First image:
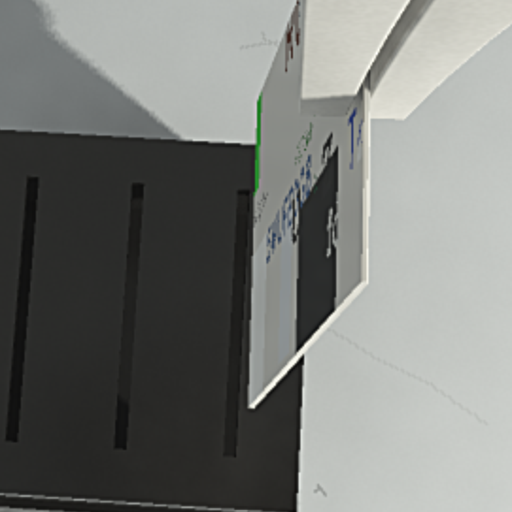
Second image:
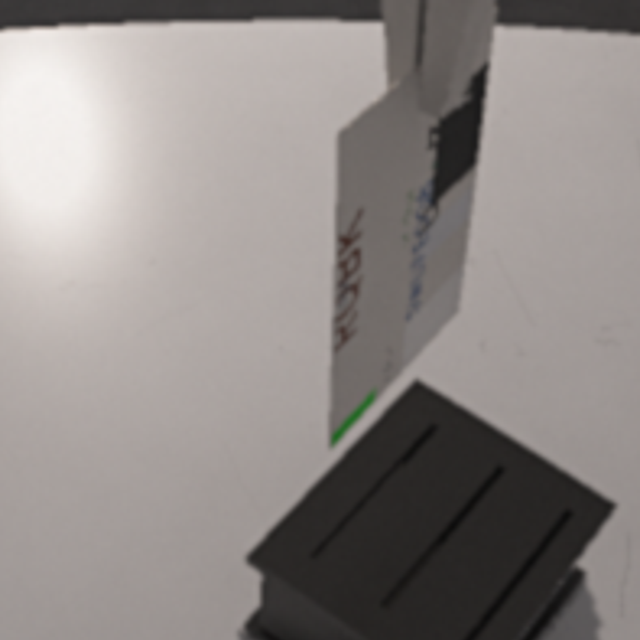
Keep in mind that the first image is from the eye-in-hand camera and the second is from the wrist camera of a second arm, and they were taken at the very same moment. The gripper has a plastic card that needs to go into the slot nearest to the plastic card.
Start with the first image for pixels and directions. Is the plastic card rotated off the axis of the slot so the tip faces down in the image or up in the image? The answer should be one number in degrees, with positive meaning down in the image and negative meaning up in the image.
0.0
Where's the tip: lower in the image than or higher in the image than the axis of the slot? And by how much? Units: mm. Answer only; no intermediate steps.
1.6 mm higher
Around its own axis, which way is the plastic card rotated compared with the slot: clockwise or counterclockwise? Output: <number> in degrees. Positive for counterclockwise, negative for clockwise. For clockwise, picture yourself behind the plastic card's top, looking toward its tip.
1.2
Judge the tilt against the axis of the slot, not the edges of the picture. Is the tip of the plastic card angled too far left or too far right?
Too far left
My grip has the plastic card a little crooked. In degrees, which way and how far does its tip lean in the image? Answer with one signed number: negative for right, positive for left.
2.9°
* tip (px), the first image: [255, 251]
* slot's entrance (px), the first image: [236, 320]
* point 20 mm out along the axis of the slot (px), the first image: [245, 297]
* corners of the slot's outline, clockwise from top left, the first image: [237, 188], [250, 189], [236, 457], [223, 456]
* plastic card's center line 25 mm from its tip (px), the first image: [278, 208]
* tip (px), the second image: [396, 376]
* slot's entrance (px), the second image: [377, 489]
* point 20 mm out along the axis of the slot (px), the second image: [385, 442]
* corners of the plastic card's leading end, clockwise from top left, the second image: [452, 313], [456, 314], [334, 447], [331, 445]
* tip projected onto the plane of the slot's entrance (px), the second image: [376, 494]
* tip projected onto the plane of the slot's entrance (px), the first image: [233, 312]
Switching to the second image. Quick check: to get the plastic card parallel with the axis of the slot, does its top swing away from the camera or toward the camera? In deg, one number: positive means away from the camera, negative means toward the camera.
-1.1
